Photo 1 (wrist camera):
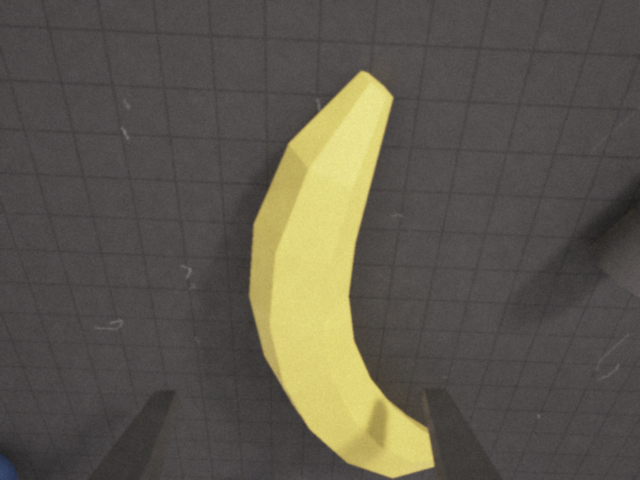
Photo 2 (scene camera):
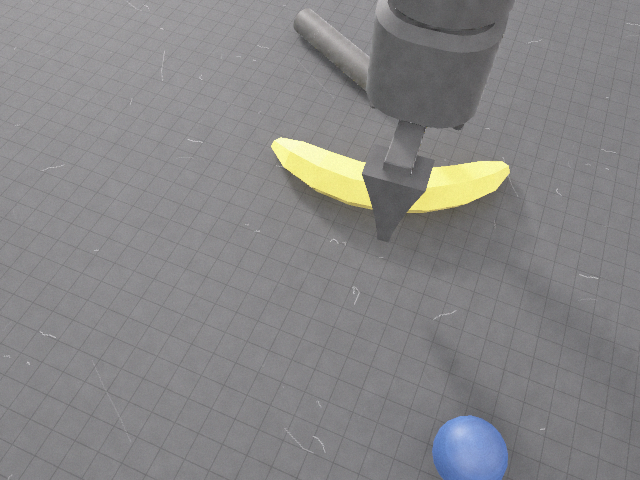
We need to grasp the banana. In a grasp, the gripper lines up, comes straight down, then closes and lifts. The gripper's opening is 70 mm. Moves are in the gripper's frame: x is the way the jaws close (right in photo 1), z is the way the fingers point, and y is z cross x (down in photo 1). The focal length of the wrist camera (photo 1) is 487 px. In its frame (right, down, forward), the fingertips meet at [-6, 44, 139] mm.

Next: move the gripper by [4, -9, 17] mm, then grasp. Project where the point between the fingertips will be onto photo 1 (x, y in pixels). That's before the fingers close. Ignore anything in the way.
[315, 330]

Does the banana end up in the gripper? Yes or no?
Yes
